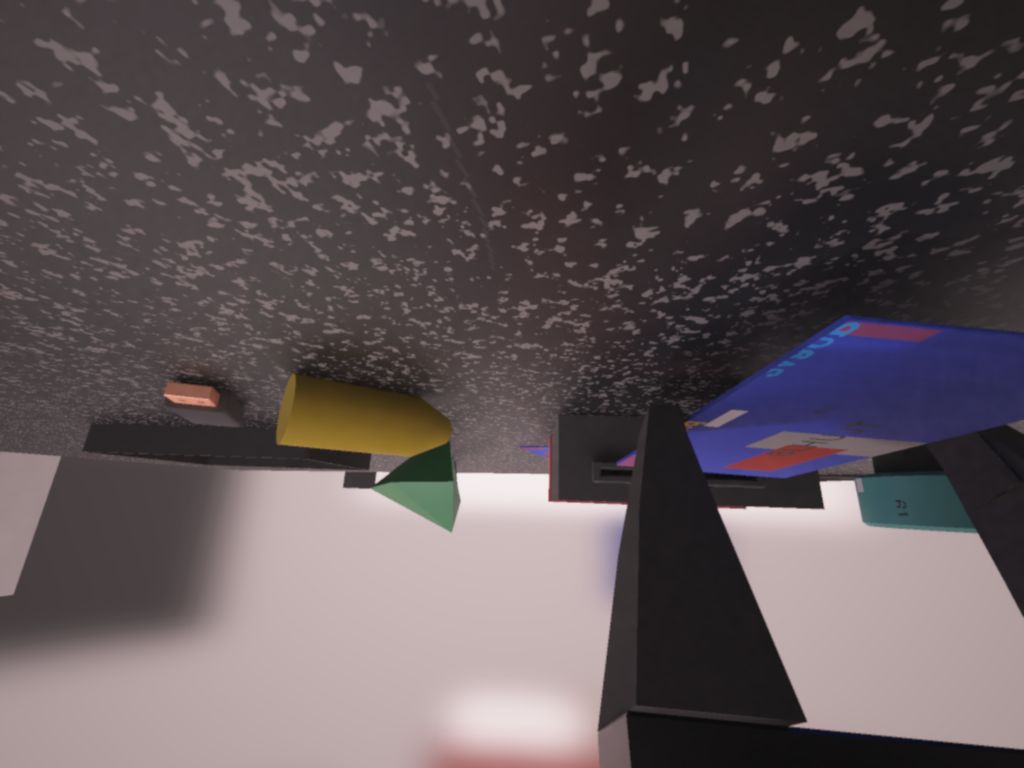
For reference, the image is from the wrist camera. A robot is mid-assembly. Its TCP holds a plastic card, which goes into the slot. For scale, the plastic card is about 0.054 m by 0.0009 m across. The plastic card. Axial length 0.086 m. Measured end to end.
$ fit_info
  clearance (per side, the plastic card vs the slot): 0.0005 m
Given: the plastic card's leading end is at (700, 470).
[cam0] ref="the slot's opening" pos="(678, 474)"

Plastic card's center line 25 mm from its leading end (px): (749, 452)
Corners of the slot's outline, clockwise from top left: (602, 468), (755, 473), (756, 479), (602, 474)
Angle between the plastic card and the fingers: 69°
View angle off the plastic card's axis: 31°
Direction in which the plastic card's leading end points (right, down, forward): [-0.08, 0.40, 0.92]
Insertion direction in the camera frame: [0.06, 0.29, 0.96]
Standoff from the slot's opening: 20.1 mm
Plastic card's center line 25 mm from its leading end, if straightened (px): (739, 463)
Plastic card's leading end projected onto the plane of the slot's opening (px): (678, 474)

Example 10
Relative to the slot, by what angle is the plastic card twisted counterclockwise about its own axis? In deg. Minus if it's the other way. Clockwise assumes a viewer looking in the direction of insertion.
-1

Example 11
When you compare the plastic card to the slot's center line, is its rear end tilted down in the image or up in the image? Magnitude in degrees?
5° up

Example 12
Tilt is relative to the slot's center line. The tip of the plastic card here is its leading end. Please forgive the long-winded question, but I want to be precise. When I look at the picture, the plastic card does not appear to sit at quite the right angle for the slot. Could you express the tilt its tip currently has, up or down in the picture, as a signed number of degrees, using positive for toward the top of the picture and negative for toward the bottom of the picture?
-5°

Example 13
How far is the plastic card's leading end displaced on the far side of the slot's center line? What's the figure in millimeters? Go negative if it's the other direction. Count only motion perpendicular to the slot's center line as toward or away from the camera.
0.2

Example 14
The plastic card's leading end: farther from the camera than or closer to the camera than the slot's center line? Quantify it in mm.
0.2 mm farther

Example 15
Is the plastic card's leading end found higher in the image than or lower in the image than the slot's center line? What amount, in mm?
0.1 mm lower

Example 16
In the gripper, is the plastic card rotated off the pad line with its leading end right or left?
Left

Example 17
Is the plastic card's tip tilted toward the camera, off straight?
Yes.
